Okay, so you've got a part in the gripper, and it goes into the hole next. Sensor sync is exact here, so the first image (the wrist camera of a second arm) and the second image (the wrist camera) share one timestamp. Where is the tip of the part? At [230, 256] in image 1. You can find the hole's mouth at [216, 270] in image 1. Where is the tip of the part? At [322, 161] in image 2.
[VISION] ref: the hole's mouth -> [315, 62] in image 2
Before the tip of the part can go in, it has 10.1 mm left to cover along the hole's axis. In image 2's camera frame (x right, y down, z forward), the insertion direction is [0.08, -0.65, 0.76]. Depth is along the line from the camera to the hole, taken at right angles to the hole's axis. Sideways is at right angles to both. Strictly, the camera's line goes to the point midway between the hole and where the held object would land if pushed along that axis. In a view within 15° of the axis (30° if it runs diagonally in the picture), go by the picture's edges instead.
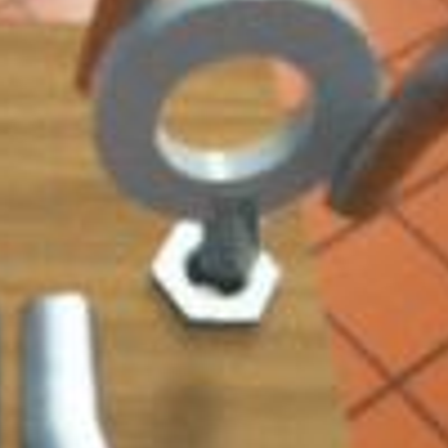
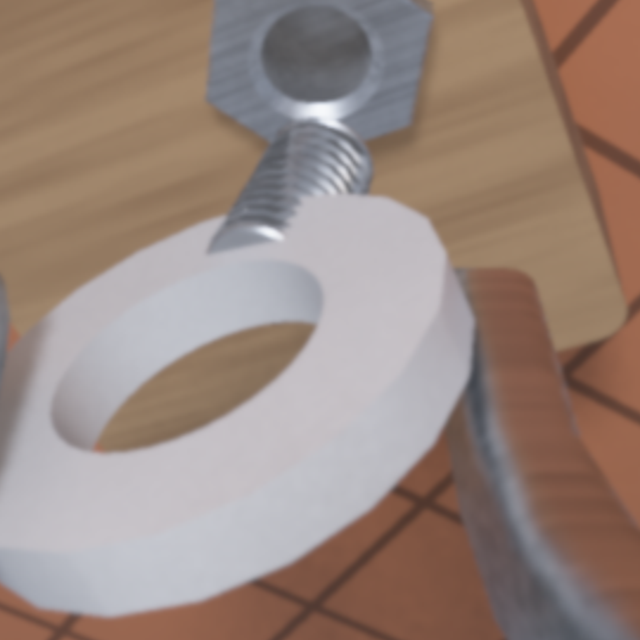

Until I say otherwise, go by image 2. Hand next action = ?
Swing the part's tail end 15° right, pivoting on its tip. Move the part 1.2 mm left and 4.4 mm toward the camera. Then slide it straight in.
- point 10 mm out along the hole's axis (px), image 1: [231, 235]
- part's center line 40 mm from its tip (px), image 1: [231, 54]
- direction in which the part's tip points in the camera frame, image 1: [0.15, 0.61, 0.78]
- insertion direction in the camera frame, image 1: [-0.08, 0.52, 0.85]
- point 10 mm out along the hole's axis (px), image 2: [312, 118]
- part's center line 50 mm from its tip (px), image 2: [94, 577]
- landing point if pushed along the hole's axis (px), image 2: [325, 103]
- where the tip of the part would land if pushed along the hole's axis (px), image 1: [215, 291]
